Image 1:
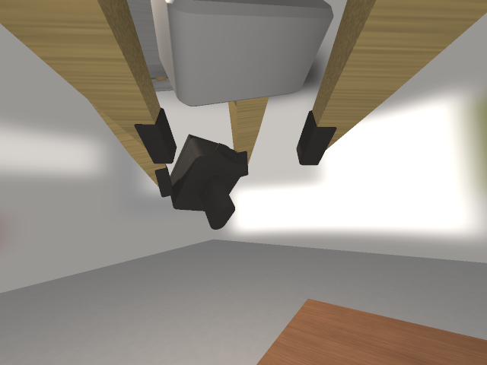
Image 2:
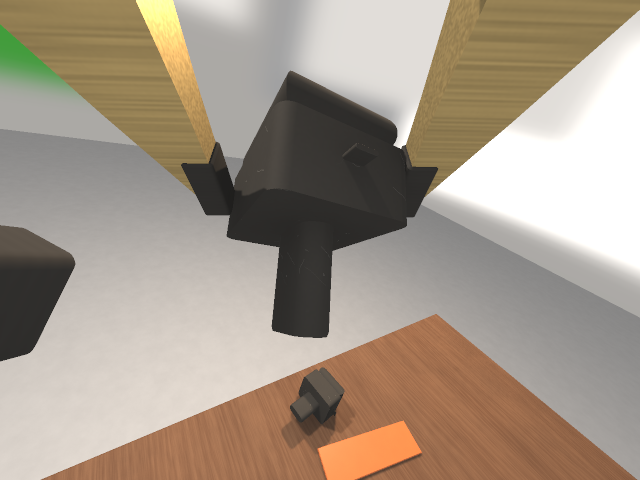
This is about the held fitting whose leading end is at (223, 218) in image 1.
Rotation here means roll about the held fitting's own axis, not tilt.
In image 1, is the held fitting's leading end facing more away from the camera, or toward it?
Toward
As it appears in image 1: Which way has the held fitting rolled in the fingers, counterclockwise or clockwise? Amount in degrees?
Clockwise, 27°
